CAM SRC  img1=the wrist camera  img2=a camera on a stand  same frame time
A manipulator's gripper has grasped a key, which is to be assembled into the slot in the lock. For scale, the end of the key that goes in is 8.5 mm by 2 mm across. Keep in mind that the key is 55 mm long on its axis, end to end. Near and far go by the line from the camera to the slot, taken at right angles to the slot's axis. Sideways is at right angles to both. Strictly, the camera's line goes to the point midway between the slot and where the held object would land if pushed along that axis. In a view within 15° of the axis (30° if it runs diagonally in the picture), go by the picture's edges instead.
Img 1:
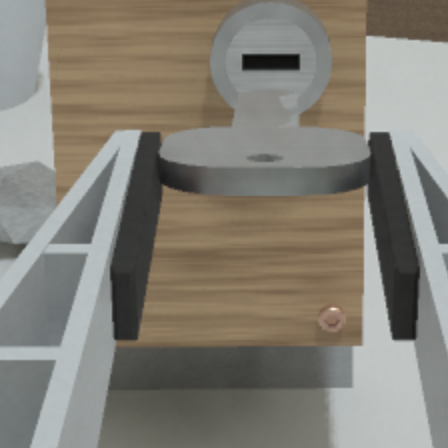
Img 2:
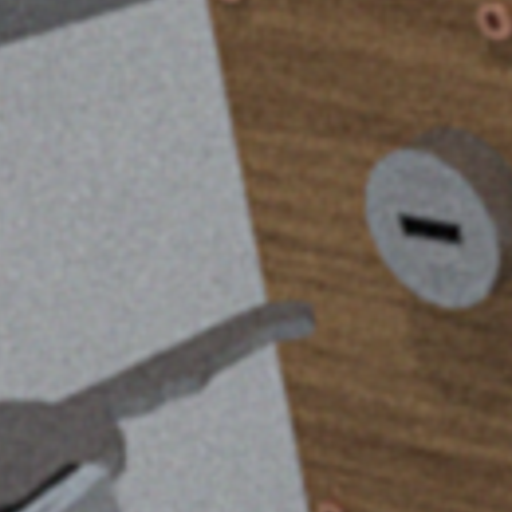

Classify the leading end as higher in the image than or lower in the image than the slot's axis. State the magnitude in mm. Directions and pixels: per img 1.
0.0 mm
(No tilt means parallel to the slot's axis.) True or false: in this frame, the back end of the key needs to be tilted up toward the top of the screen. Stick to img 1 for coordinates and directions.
False
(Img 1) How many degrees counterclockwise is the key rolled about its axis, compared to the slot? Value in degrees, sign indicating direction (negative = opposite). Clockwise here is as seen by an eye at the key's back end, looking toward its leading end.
-1
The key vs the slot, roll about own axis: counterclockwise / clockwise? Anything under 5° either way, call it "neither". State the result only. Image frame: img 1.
neither
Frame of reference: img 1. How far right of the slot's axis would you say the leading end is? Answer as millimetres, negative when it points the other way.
-0.3
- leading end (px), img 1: (268, 96)
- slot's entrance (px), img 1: (271, 62)
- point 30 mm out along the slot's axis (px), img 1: (270, 114)
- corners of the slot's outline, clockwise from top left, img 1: (241, 54), (300, 53), (300, 70), (242, 70)
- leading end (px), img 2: (305, 310)
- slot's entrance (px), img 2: (430, 229)
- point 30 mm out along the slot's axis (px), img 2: (246, 350)
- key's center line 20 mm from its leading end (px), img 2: (169, 377)
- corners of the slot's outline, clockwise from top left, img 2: (398, 212), (459, 224), (463, 246), (402, 234)
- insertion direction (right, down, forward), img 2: [0.54, -0.30, 0.78]
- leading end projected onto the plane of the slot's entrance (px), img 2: (428, 229)
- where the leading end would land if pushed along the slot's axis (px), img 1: (269, 62)
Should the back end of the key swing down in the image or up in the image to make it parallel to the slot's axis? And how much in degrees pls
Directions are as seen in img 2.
5° down
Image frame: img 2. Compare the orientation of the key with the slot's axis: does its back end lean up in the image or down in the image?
up
